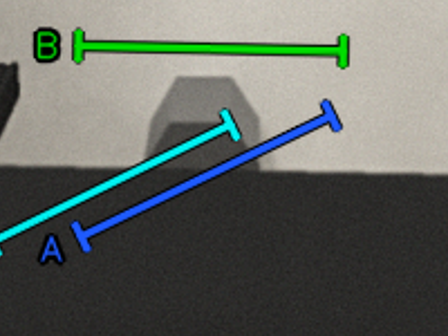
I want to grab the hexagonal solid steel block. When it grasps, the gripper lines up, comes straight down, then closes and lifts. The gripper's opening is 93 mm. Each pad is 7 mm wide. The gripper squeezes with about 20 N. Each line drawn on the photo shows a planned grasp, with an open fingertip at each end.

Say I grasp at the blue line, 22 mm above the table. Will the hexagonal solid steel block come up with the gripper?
Yes.
